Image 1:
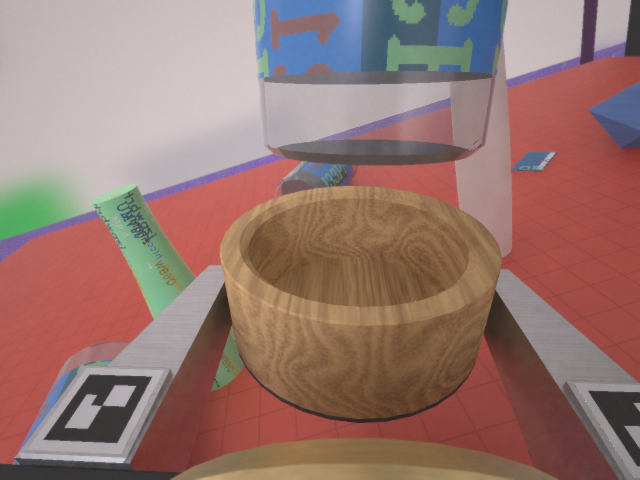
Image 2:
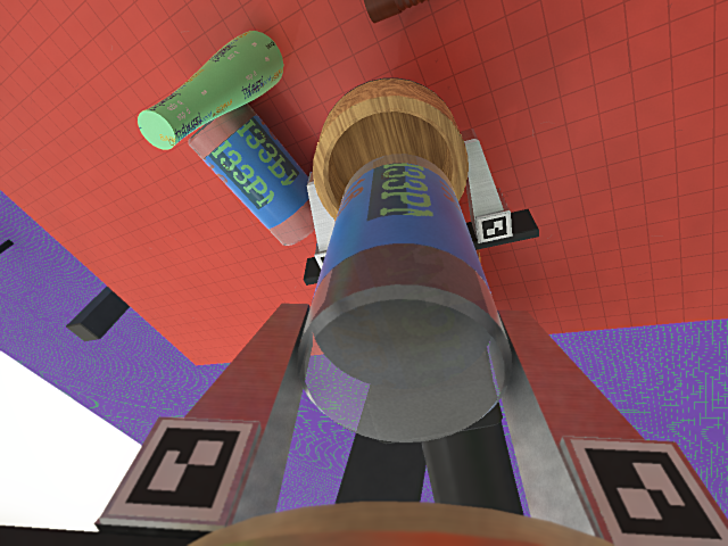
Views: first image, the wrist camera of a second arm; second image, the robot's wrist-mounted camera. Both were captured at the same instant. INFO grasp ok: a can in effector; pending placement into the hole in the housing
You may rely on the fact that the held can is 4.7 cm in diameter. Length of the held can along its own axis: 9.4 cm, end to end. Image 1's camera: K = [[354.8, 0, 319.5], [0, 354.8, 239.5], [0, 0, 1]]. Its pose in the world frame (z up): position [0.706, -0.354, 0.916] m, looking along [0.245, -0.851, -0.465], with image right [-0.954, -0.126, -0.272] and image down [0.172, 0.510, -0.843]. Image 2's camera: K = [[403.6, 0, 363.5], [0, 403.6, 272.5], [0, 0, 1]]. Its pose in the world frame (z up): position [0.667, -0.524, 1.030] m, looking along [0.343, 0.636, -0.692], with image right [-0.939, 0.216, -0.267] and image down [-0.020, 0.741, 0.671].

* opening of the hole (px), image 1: [356, 232]
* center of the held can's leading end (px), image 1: [369, 149]
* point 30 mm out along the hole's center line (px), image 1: [359, 113]
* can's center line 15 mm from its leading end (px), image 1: [372, 75]
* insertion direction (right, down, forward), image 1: [0.02, 0.87, 0.48]
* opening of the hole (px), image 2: [390, 177]
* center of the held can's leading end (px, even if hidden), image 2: [398, 209]
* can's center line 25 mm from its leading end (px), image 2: [399, 236]
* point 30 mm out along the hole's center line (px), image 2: [391, 211]
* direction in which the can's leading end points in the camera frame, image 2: [0.06, -0.53, 0.85]
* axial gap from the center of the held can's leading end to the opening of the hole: 23.0 mm
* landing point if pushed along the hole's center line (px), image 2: [396, 183]
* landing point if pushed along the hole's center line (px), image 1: [365, 239]

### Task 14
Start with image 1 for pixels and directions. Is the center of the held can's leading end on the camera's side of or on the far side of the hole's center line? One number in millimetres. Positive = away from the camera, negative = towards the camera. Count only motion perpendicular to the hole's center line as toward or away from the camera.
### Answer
-3.8

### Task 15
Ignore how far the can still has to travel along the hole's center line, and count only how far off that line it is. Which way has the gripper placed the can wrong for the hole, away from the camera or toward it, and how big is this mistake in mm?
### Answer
Toward the camera, 3.8 mm.

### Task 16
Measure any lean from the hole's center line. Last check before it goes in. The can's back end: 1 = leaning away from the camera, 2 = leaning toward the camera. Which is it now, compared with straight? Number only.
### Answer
1

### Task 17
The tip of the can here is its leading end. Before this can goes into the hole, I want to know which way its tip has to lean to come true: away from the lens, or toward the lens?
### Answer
Away from the lens

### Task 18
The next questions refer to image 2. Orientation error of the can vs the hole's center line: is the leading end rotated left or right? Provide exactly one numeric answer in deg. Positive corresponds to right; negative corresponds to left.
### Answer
1

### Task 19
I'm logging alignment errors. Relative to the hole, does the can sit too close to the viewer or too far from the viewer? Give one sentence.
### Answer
It sits too far from the viewer.
